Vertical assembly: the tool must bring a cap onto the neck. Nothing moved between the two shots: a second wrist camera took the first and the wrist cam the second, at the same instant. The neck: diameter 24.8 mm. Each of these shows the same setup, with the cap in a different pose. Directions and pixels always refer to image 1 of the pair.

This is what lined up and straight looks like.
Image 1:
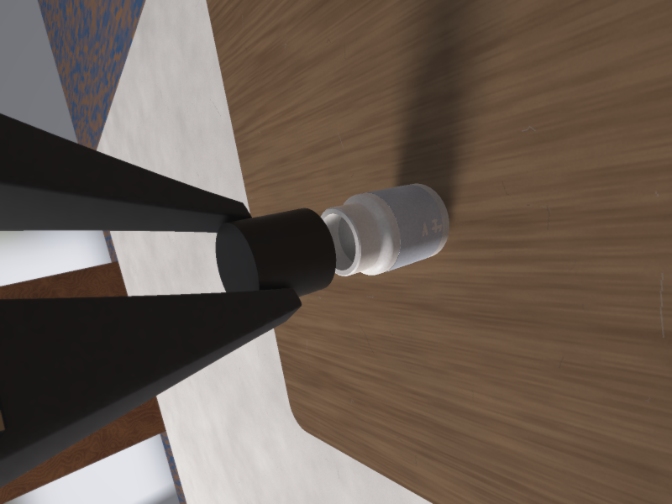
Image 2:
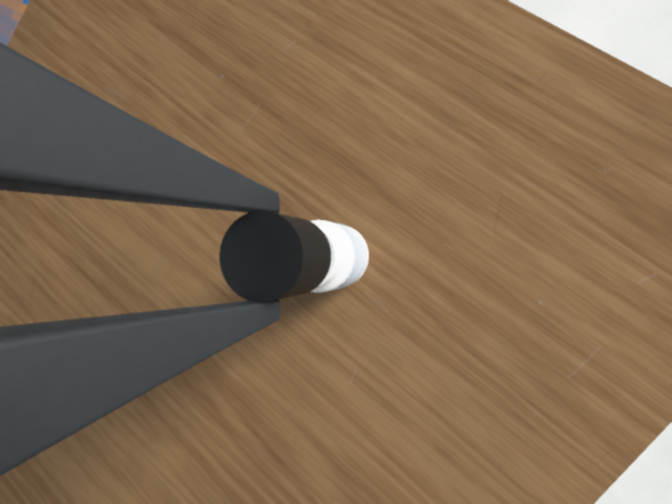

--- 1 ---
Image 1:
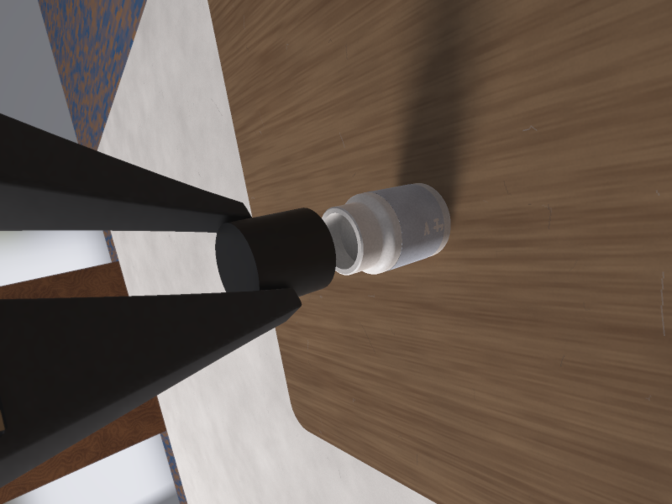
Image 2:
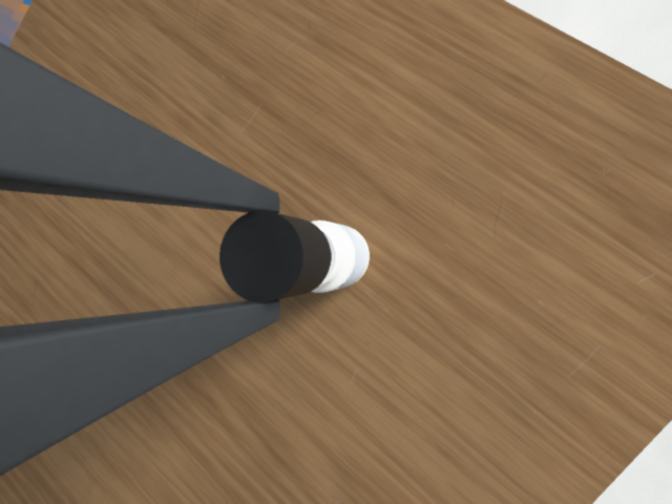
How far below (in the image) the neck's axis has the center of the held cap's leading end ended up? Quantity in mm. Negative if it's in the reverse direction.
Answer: 0.0

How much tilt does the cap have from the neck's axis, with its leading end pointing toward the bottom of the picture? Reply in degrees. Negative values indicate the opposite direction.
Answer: -0.4

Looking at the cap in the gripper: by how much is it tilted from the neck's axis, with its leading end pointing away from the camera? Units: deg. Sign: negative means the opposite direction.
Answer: +0.2

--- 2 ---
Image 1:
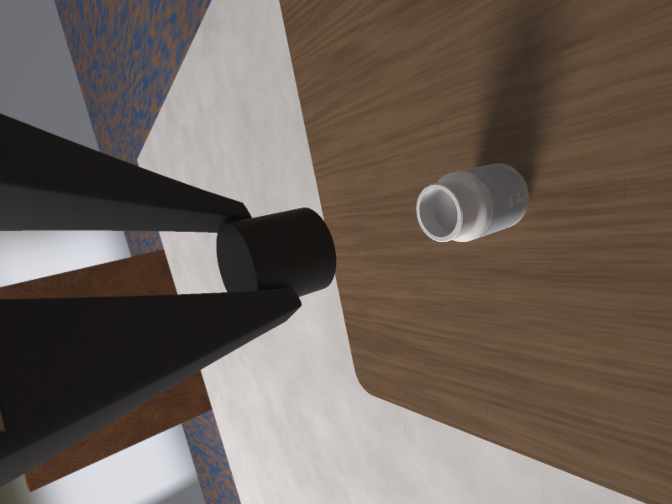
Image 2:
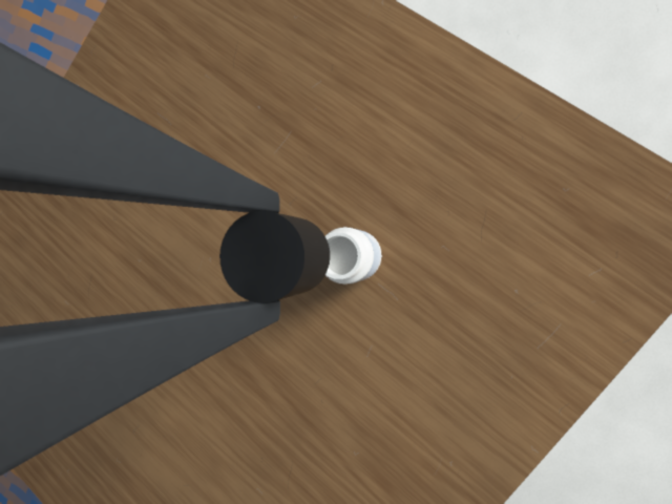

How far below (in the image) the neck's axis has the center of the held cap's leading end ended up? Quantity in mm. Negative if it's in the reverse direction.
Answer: 0.0

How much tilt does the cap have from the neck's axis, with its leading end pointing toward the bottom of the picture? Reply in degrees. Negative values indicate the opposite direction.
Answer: +0.5

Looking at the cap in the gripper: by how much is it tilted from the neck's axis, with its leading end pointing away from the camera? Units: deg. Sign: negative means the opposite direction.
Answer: -0.3
